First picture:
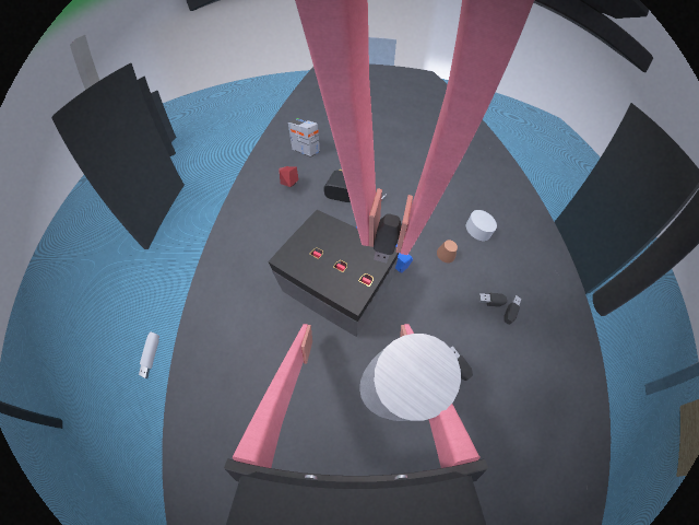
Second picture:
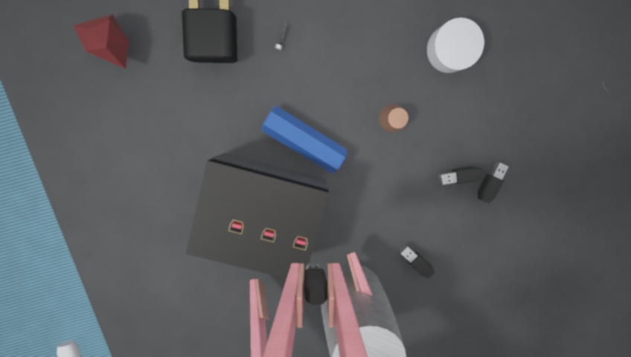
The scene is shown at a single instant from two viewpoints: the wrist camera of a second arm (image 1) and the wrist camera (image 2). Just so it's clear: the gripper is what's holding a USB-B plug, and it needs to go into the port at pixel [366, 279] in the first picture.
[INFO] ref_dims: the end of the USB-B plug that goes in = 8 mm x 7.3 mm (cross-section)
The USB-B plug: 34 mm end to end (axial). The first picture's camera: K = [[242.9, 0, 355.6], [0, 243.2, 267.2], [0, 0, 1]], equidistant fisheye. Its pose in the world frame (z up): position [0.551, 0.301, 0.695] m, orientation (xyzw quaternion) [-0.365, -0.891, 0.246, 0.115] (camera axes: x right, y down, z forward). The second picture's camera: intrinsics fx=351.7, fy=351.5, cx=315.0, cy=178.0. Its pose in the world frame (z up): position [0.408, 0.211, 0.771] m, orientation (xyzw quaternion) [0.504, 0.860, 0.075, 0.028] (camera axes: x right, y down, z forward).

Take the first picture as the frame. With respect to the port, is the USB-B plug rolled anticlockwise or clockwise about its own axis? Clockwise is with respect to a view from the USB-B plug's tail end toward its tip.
anticlockwise

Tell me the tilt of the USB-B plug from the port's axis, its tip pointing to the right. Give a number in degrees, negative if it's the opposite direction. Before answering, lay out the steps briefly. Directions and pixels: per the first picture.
Tip at (381, 256)
30 mm back along its center line: (390, 224)
If it were straight, that would be at (387, 223)
The difference has a component of 2.8 px to the right
At about 1.99 px/mm, that's 2.8 / 1.99 = 1.4 mm
Its tail end leans asin(1.4 / 30) = 3° that way, so its tip points to the left
Final answer: -3

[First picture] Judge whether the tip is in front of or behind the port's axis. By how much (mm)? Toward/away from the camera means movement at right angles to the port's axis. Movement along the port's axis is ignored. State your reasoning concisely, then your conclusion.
The first picture: tip at (381, 256), port at (366, 279)
The second picture: tip at (312, 268), port at (300, 242)
Let g be the gap along the axis, d the offset away from the first picture's camera, and s the offset to the right in the first picture
s ≈ 7.1 mm
In the first picture it looks 14.7 mm out along the axis: 0.48 g + 0.87 d - 0.04 s = 14.7
In the second picture it looks 14.8 mm out along the axis: 0.33 g - 0.93 d - 0.13 s = 14.8
Solving: g = 37.6 mm, d = -3.5 mm
Final answer: in front, 3.5 mm
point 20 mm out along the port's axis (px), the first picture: (368, 265)
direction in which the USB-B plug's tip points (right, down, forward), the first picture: [-0.07, 0.50, 0.87]
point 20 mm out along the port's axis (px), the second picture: (300, 253)
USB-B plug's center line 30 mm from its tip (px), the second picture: (316, 294)
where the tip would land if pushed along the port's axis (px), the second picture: (311, 246)
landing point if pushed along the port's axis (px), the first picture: (375, 285)
